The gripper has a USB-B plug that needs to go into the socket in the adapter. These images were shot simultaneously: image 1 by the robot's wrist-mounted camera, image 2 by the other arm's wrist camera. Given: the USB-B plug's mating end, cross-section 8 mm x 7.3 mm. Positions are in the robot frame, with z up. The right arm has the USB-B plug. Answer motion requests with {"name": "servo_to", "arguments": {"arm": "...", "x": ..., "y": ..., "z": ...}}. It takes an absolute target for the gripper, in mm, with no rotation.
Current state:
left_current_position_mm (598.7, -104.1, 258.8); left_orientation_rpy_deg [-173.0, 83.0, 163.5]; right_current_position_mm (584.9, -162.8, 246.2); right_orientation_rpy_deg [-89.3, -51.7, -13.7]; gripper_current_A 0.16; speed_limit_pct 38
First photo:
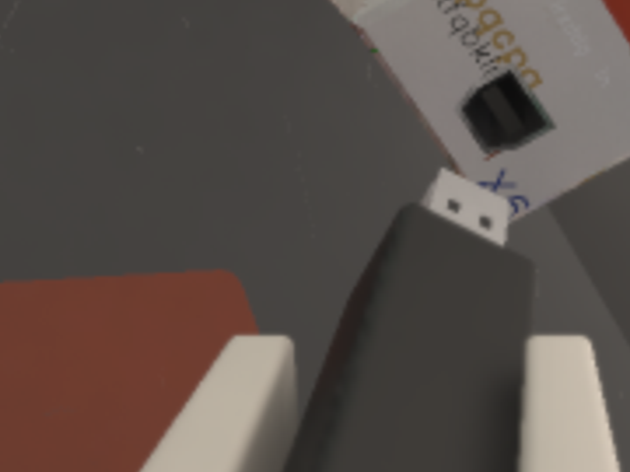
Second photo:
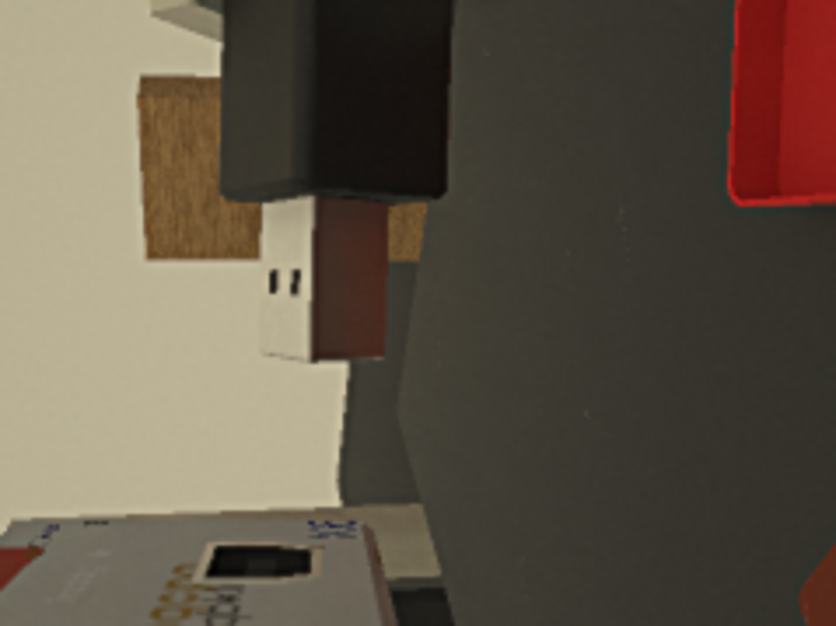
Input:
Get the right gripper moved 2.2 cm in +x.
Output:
{"name": "servo_to", "arguments": {"arm": "right", "x": 606.9, "y": -162.8, "z": 246.2}}
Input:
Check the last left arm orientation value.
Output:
[-173.0, 83.0, 163.5]
